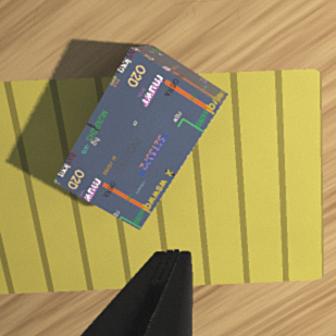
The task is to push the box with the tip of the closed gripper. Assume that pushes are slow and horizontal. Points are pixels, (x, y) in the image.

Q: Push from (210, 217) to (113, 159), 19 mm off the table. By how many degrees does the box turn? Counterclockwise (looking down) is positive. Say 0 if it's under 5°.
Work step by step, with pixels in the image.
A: In the image, it goes mostly left.
The center of mass is at (146, 135).
The push's line passes below the center of mass.
Pushing left, below the center of mass, turns it clockwise.
Answer: -39
